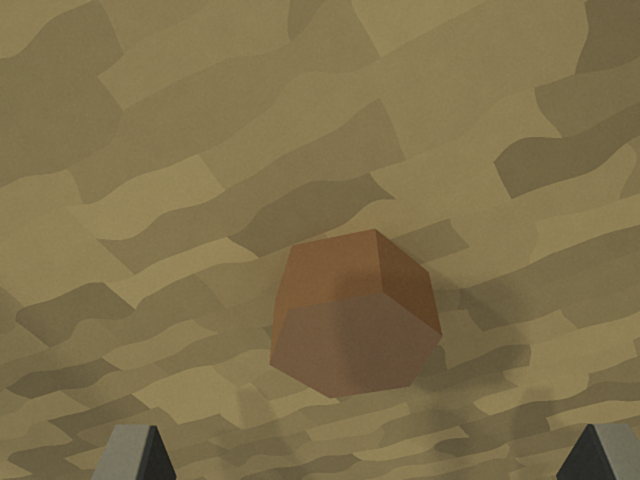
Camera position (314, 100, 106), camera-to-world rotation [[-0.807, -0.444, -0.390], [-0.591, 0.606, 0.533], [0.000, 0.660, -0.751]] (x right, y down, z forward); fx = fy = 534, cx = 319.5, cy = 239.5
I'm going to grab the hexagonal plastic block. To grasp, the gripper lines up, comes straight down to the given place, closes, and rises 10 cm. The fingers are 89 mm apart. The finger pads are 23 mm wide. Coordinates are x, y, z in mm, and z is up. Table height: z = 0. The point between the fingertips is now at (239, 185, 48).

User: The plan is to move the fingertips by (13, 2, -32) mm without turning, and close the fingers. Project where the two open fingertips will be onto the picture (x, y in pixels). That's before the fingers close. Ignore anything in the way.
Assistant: (145, 323) and (489, 321)

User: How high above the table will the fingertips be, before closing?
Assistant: 16 mm

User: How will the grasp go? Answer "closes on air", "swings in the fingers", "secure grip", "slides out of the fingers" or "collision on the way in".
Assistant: secure grip
